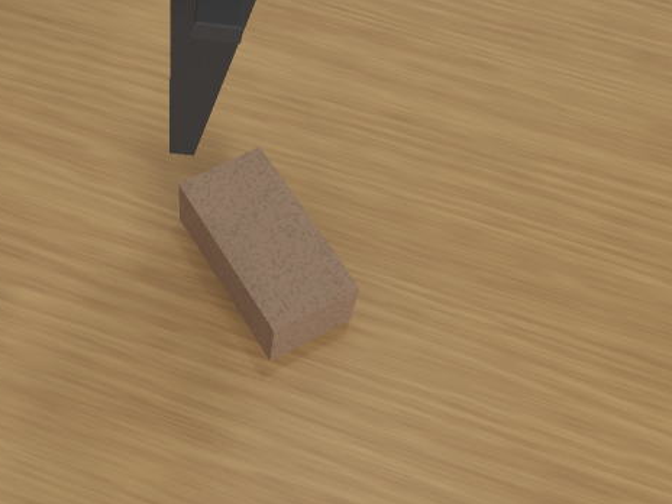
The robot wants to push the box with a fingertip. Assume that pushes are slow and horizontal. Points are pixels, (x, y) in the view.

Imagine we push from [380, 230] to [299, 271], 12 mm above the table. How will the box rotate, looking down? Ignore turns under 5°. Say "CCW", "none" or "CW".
CW
